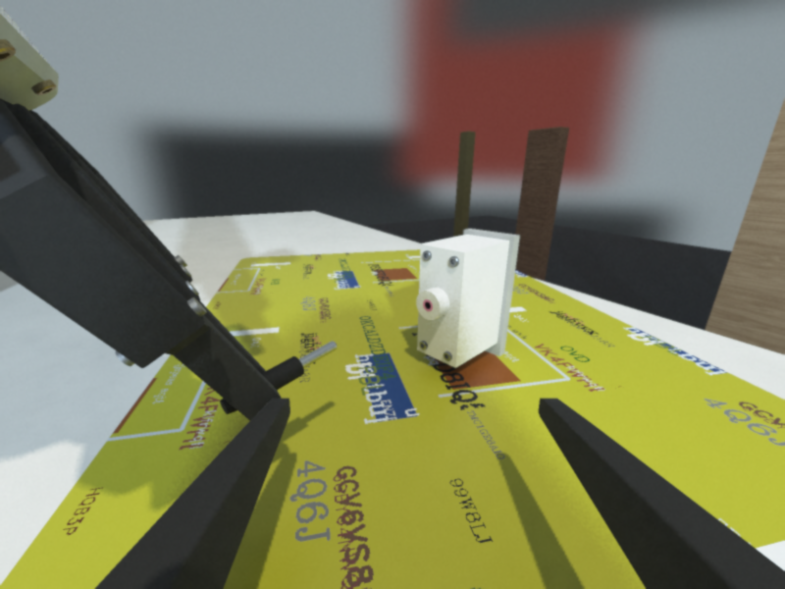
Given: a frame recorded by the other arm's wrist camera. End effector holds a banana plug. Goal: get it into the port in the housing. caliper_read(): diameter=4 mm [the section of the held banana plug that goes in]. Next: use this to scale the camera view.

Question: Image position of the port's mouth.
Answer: (427, 305)
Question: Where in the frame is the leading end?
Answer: (334, 344)
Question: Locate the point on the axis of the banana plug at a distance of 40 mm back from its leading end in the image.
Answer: (243, 396)
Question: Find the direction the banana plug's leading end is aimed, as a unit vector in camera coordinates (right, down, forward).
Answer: [0.69, -0.35, 0.64]
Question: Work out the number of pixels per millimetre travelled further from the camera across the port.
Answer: 1.3
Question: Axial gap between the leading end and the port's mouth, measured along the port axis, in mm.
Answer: 65.9 mm
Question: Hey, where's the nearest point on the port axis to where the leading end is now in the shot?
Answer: (327, 344)
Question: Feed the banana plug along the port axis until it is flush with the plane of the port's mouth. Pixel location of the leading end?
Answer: (436, 305)
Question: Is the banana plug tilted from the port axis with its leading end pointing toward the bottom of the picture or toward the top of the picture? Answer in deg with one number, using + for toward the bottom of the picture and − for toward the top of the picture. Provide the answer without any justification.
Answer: -7
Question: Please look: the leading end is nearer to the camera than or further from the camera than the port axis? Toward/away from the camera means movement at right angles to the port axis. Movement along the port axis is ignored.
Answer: nearer
